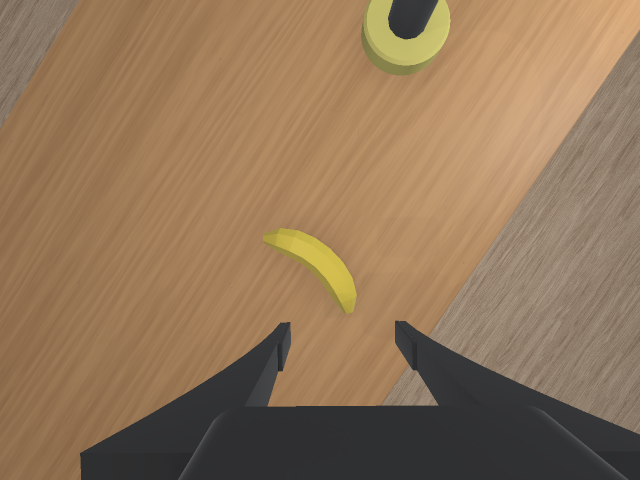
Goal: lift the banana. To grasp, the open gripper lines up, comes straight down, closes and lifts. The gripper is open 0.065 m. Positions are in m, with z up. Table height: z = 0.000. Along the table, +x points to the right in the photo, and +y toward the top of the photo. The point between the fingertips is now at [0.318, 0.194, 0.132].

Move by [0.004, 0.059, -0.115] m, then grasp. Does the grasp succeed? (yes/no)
no

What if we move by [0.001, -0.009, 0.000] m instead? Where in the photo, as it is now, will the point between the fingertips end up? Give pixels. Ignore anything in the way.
[344, 347]

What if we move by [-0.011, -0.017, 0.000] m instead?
[325, 359]

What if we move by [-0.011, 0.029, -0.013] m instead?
[324, 282]

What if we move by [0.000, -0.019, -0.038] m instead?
[339, 337]

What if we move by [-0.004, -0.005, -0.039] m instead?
[334, 319]

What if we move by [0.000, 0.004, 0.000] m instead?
[342, 326]

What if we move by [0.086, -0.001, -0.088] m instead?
[425, 298]

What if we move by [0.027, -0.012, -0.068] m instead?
[367, 317]
